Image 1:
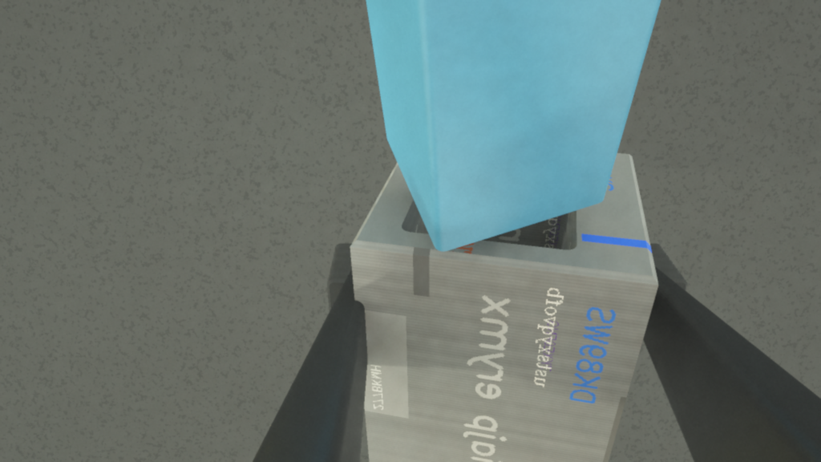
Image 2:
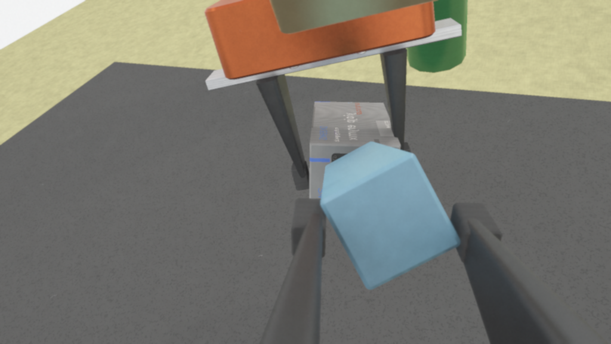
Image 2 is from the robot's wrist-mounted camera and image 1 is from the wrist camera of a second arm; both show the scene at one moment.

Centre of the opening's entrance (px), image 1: (494, 197)
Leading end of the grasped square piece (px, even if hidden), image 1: (488, 169)
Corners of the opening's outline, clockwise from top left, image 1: (432, 156), (575, 168), (577, 251), (399, 230)
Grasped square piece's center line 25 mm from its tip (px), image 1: (493, 45)
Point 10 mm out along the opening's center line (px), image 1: (498, 148)
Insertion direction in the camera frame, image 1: [0.01, 0.84, 0.55]
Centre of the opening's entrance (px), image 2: (357, 178)
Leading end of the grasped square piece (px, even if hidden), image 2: (361, 177)
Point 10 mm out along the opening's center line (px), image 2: (358, 186)
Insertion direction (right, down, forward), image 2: [0.05, -0.42, 0.90]
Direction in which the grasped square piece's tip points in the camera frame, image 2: [0.06, -0.10, 0.99]
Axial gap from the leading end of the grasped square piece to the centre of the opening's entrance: 8.0 mm
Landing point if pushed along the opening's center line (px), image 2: (360, 170)
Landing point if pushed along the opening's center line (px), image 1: (485, 209)

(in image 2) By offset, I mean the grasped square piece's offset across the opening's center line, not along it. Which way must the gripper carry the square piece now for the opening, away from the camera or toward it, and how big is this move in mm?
Away from the camera, 4.4 mm.

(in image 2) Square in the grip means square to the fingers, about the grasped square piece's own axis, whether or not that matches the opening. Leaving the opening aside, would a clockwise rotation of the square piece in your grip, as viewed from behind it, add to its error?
No

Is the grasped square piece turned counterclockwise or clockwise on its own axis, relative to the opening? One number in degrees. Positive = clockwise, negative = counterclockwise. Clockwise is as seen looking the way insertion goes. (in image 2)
-30

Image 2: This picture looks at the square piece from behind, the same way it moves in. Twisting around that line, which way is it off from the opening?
Counterclockwise.

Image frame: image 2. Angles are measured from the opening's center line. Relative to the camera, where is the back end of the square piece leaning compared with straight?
Toward the camera

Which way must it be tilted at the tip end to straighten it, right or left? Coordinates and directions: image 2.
right

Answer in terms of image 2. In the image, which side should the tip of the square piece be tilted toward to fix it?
Right

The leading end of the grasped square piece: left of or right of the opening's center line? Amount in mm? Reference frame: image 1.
Left, 1.5 mm

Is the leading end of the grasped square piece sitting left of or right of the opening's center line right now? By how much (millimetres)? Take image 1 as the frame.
Left, 1.5 mm
